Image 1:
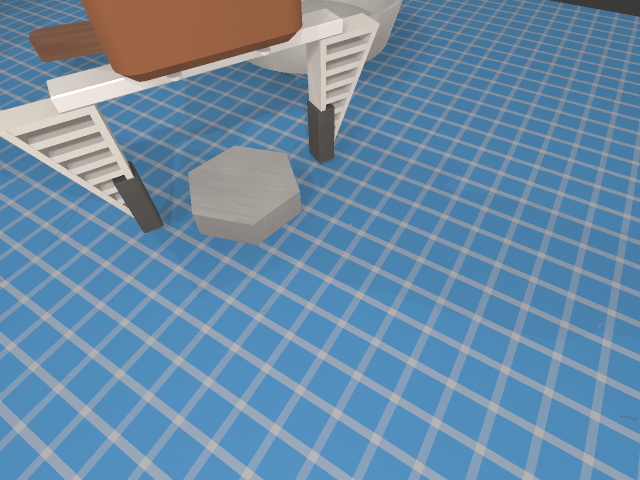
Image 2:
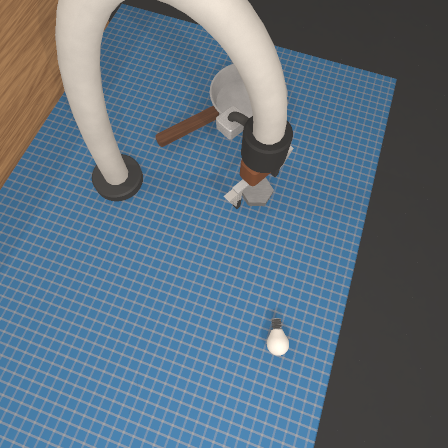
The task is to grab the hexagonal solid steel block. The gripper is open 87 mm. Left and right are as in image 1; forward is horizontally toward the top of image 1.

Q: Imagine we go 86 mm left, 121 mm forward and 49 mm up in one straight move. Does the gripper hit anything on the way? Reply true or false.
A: false
